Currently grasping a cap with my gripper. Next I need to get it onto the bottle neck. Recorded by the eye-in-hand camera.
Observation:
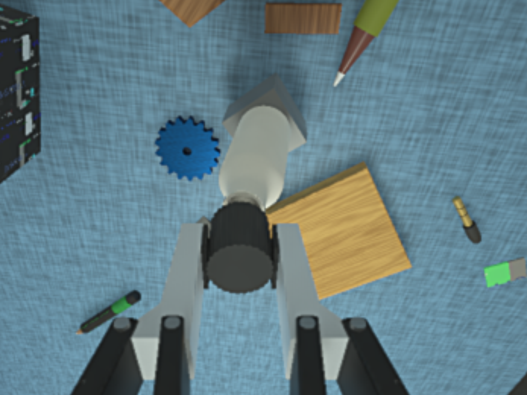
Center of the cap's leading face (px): x=239, y=225
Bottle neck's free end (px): x=243, y=209
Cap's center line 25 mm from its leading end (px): x=239, y=262
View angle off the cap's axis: 36.2 degrees
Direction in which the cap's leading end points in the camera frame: [0.00, -0.64, 0.77]
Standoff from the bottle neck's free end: 14.7 mm
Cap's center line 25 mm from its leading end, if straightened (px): x=230, y=262
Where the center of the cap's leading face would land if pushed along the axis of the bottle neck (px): x=244, y=207

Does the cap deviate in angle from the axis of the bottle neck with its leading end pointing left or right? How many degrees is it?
Left, 8.8 degrees

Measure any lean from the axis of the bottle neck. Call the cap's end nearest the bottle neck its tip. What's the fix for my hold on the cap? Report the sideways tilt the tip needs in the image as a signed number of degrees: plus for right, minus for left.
8.8°

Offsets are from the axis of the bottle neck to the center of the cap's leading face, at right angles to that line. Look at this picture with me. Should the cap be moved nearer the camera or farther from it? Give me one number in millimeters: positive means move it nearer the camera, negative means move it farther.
-1.4 mm

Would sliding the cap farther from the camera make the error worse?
No

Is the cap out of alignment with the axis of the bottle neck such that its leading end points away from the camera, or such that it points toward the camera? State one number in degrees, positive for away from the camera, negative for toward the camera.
2.1
